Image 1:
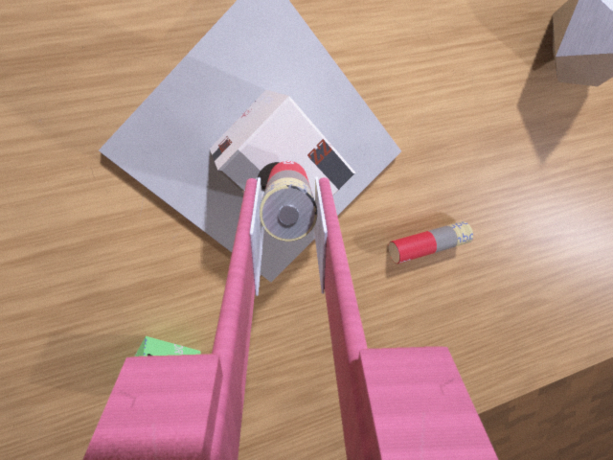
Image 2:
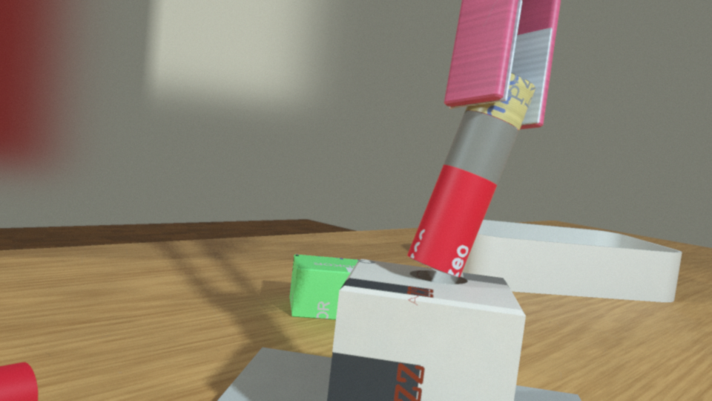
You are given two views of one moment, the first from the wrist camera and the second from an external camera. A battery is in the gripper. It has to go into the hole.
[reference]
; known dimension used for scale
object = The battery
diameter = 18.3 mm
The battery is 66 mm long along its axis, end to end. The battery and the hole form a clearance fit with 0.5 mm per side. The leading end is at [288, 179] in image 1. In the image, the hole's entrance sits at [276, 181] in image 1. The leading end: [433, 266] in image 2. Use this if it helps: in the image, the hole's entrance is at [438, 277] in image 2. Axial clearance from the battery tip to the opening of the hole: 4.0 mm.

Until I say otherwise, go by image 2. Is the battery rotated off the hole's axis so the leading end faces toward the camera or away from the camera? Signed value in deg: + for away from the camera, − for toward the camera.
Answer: -7.1
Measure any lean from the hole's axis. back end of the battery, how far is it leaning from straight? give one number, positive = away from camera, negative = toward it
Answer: +7.1°
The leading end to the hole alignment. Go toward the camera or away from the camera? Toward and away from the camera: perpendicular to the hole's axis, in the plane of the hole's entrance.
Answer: Away
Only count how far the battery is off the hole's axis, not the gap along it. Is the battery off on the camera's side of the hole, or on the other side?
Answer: the camera's side
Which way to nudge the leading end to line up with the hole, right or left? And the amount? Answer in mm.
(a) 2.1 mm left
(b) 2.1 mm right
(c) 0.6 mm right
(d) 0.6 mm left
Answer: b
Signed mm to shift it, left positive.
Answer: -2.1 mm
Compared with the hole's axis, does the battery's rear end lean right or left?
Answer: Right
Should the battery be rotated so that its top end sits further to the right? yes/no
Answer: no
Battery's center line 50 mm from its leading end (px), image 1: [288, 203]
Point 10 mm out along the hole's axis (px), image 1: [281, 187]
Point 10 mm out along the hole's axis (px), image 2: [442, 247]
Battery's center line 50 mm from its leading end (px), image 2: [491, 122]
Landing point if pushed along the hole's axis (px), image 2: [431, 279]
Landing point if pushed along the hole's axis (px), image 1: [286, 177]
